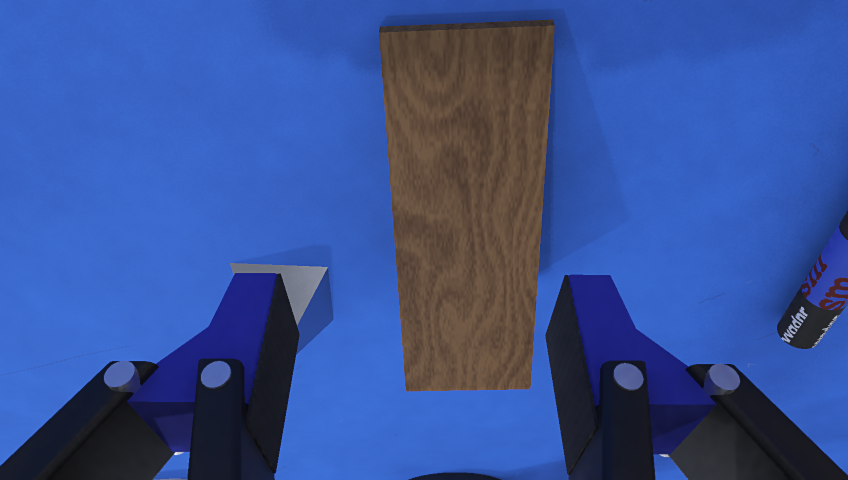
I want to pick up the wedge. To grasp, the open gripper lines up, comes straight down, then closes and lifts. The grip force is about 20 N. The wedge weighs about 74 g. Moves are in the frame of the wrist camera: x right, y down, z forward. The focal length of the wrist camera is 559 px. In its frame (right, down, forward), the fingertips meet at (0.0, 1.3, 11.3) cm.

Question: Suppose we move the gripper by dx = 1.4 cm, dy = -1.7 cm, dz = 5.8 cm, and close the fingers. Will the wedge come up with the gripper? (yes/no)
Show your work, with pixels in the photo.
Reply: Open fingertips: (383, 227) and (557, 228)
Their height above the table: 2.0 cm
Way in: clear.
The fingers overlap it by 0.8 cm from their tips.
Width at the pads: 4.4 cm
Once gripped, the pads press on it head-on.
Weight: about 74 g
Center of mass: (465, 253), 1.7 cm horizontally from the middle of where it's gripped
The pads can hold that.
Answer: yes
